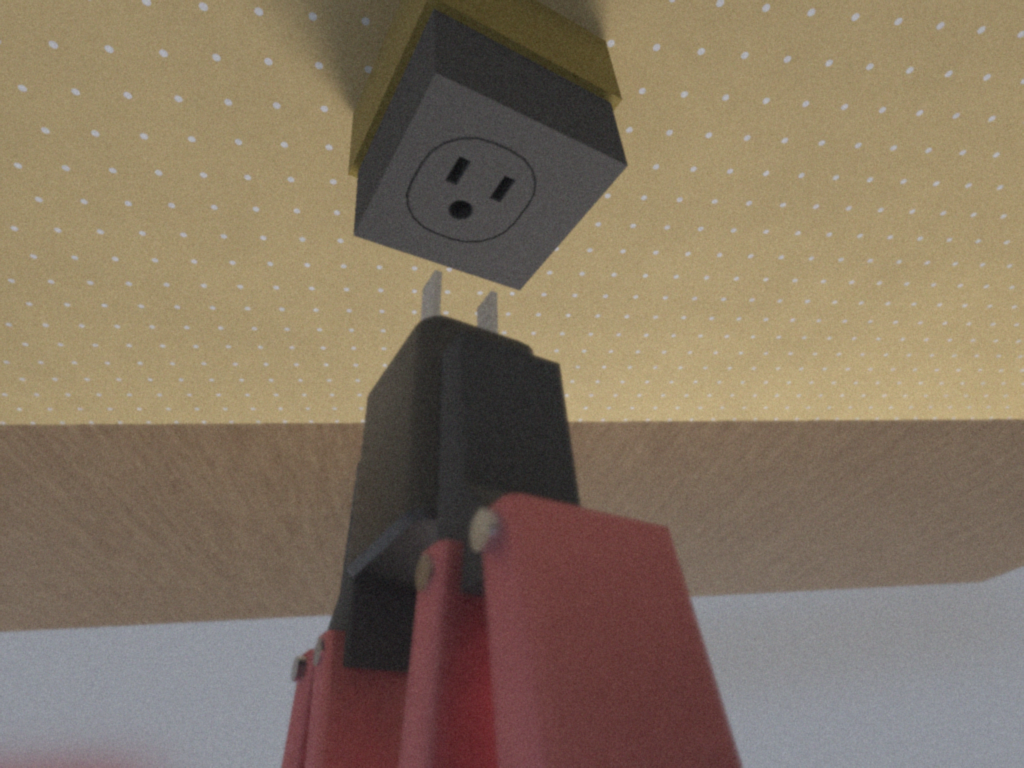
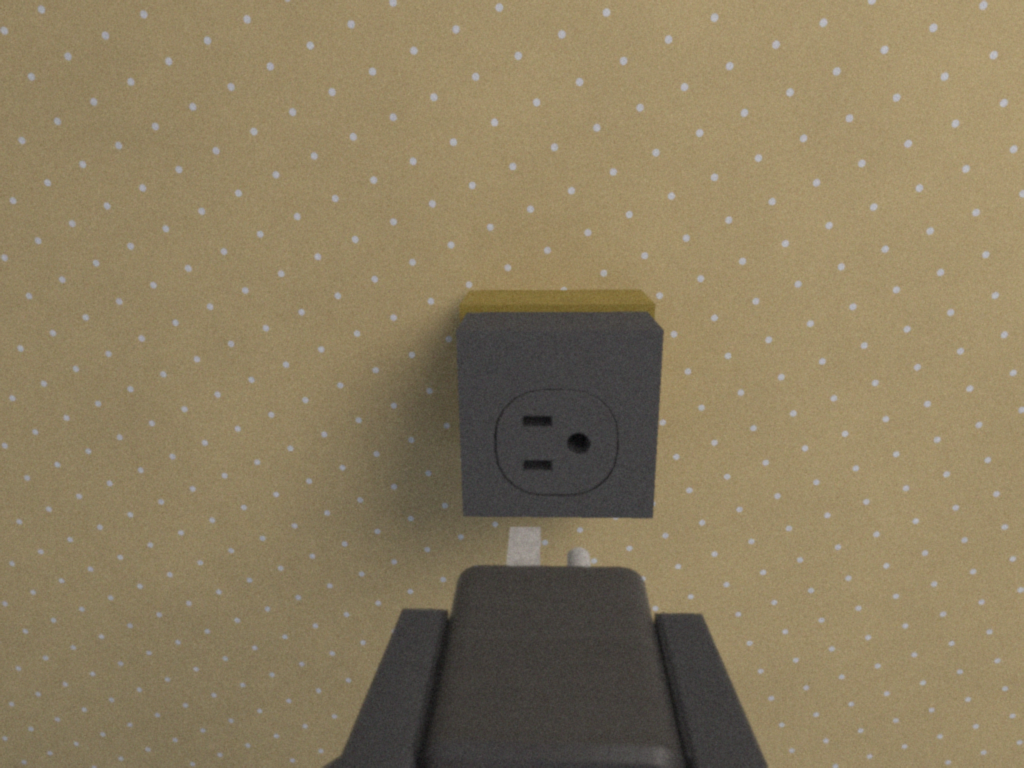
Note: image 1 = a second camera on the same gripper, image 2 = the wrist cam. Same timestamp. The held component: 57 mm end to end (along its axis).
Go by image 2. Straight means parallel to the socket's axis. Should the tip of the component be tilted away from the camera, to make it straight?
Yes
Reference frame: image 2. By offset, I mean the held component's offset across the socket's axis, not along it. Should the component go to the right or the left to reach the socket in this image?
The right
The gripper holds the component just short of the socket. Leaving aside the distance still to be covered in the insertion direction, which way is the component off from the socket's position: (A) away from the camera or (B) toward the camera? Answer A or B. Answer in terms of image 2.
A
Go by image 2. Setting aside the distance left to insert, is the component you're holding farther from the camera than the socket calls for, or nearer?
Farther
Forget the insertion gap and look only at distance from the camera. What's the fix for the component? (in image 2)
Move it toward the camera.
